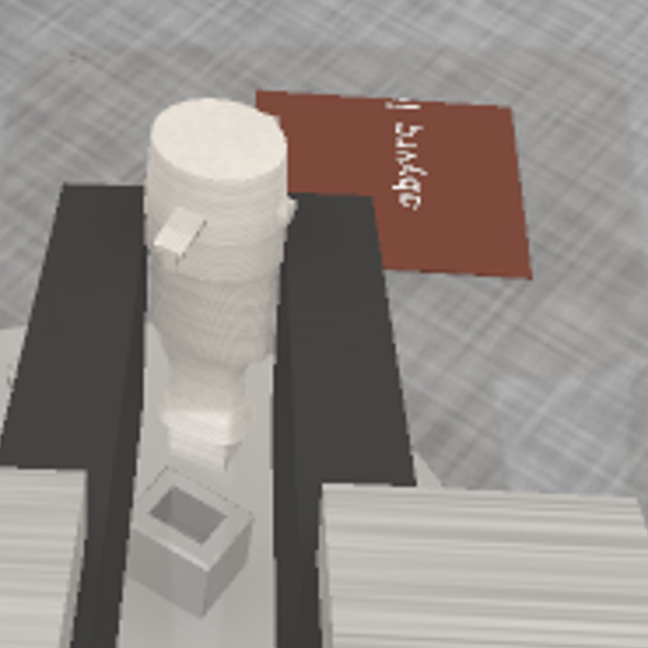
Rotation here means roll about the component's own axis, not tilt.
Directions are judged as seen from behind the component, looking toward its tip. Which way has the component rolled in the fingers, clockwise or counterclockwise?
clockwise

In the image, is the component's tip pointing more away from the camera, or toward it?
away

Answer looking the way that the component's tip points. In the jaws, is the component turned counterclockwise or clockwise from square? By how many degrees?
23° clockwise

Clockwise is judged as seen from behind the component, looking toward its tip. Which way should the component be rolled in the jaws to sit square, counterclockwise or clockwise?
counterclockwise

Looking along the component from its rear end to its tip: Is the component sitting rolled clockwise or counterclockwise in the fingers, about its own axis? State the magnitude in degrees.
23° clockwise
